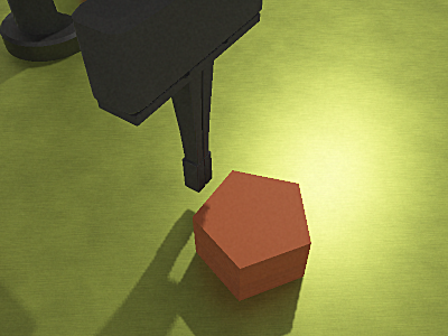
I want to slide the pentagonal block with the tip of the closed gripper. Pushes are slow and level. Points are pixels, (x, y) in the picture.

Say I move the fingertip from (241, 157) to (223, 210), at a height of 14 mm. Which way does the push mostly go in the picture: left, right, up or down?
down

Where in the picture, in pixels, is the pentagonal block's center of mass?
(253, 232)

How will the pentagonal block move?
It slides, and turns counterclockwise by about 25° (seen from above).
